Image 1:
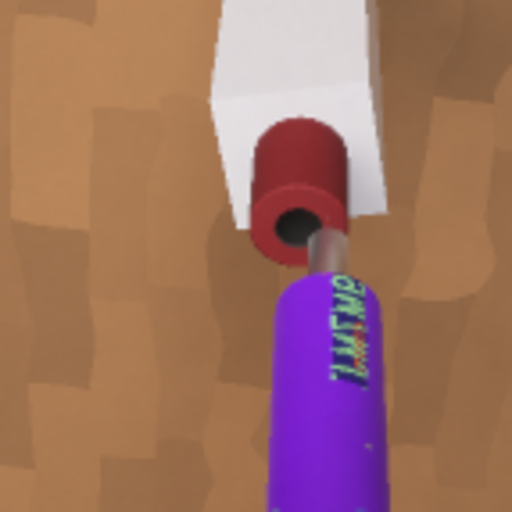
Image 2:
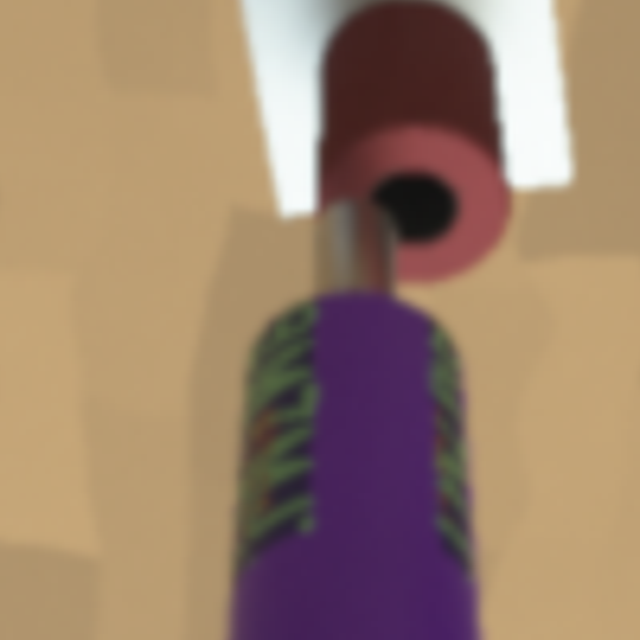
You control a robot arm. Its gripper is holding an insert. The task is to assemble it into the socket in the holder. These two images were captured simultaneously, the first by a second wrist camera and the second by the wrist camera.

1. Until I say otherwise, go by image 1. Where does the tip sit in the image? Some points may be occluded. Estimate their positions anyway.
(328, 243)

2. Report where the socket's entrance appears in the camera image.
(298, 228)

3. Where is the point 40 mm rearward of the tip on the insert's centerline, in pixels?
(328, 451)

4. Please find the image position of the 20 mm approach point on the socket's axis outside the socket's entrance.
(296, 321)

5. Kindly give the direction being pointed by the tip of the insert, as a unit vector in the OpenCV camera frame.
[-0.03, -0.59, 0.81]

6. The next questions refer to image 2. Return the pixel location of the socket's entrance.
(412, 208)

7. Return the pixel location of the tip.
(354, 231)

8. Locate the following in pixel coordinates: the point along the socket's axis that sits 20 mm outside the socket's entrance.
(420, 398)

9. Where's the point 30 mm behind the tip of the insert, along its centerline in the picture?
(354, 548)

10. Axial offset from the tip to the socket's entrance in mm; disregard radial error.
3.1 mm

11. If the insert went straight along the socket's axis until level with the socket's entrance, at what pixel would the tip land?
(354, 205)

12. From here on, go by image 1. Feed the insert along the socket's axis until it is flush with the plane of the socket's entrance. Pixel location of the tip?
(328, 229)
